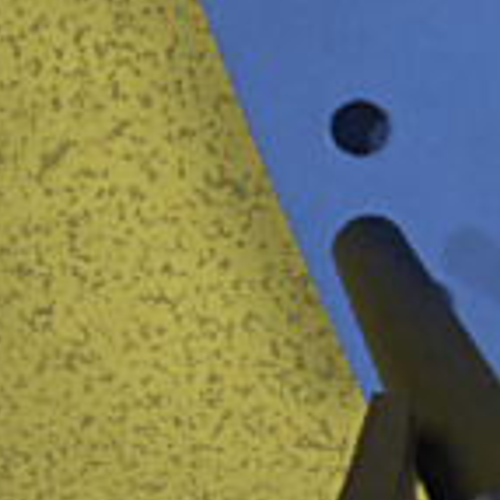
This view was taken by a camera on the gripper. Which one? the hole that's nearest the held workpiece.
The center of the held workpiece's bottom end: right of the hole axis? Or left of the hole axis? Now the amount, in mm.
right, 4.2 mm

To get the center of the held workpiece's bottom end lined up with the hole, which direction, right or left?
left

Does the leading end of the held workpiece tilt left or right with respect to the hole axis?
left

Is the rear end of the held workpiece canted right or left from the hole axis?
right

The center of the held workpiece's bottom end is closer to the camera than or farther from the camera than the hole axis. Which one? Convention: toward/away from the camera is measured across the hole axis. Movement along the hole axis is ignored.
farther

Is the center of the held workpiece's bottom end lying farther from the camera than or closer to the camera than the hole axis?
farther

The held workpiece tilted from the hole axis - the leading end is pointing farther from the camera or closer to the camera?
farther
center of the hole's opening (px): (359, 130)
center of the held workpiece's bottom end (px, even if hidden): (367, 248)
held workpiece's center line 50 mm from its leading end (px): (469, 442)
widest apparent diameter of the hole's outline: 61 px
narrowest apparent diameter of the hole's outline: 57 px
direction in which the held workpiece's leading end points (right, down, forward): [-0.26, -0.22, 0.94]
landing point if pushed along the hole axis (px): (379, 148)
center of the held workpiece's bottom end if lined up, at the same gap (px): (340, 225)
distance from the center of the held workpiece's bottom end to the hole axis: 5.0 mm
